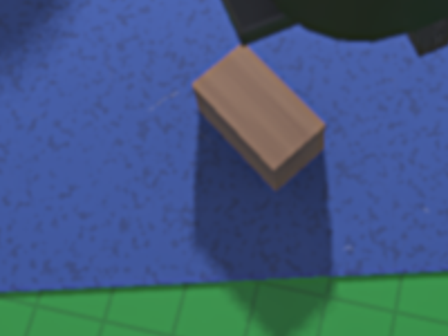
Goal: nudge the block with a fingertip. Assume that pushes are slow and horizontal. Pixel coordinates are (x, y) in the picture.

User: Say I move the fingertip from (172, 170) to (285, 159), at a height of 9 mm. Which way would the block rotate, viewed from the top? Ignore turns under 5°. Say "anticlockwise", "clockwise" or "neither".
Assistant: anticlockwise
